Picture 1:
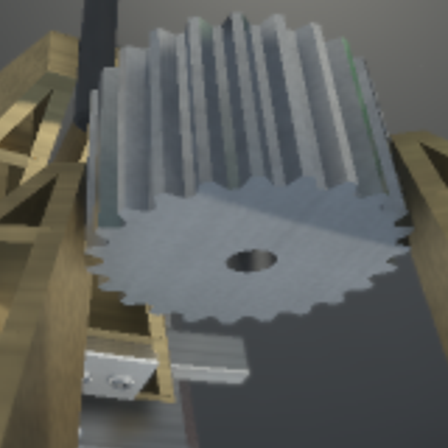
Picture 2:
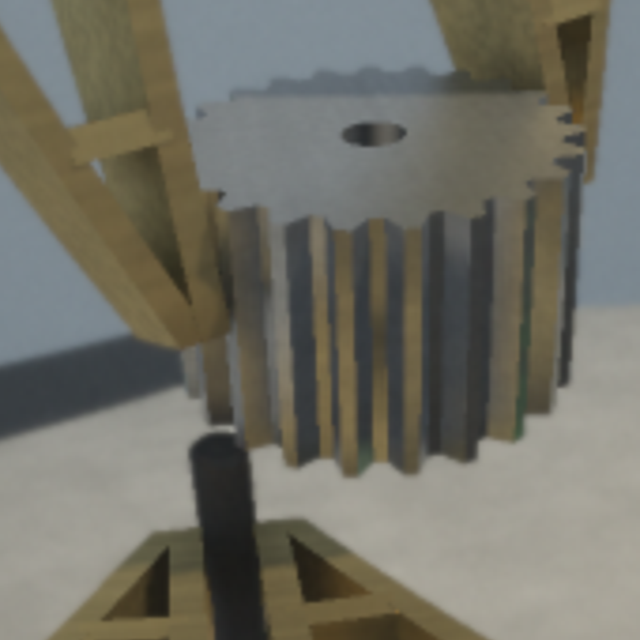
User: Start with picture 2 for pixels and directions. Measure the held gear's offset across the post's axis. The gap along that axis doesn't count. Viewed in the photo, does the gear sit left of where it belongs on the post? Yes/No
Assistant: No
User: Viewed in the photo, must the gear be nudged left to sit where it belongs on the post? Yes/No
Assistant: Yes
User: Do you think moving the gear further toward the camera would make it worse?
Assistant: No
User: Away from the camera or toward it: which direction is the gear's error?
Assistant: Away from the camera.
